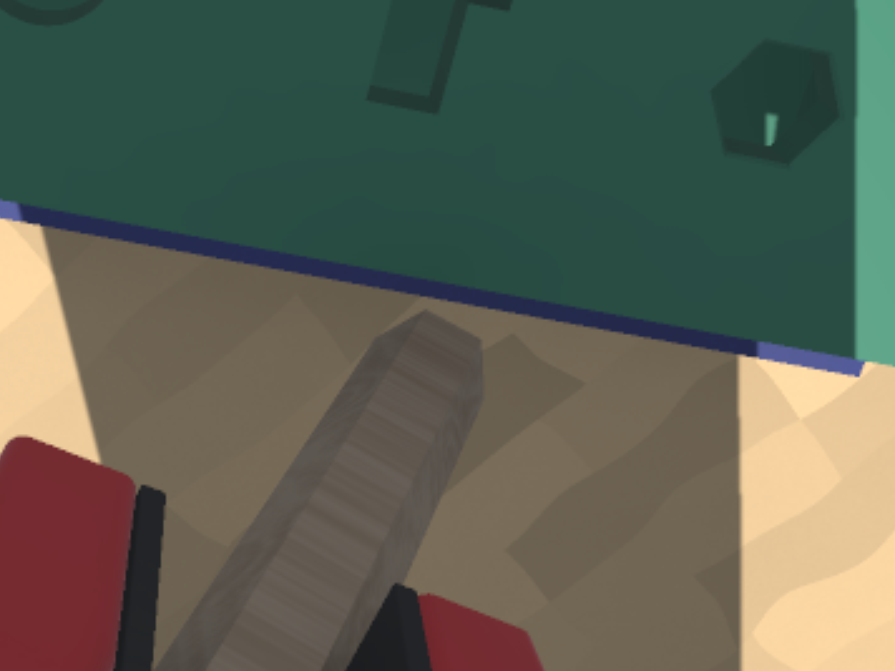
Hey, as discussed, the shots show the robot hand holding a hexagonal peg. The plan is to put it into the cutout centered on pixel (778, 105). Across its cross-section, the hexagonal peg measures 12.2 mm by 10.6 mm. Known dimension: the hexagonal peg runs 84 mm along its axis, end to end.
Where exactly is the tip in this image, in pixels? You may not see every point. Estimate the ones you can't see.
(429, 367)
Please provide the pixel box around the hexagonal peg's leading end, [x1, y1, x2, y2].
[375, 312, 484, 422]
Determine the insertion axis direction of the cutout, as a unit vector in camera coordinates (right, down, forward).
[-0.04, -0.38, 0.92]
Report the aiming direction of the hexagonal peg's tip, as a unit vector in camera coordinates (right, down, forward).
[0.30, -0.29, 0.91]
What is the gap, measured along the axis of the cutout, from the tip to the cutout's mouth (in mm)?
2
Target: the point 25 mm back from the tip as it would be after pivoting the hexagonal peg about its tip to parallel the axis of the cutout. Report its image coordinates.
(473, 498)
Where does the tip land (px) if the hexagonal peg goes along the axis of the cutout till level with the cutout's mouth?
(426, 358)
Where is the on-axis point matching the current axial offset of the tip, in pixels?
(786, 112)
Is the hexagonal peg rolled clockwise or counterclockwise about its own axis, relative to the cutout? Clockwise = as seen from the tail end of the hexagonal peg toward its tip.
Clockwise
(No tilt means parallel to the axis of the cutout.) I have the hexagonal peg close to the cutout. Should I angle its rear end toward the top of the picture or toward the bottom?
Bottom
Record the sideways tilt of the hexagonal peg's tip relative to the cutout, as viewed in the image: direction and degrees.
Right, 19.6°
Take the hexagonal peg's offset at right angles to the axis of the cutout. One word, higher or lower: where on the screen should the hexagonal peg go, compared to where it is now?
higher
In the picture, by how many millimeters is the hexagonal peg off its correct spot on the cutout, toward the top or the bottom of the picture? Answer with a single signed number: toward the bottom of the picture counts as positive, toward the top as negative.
+26 mm
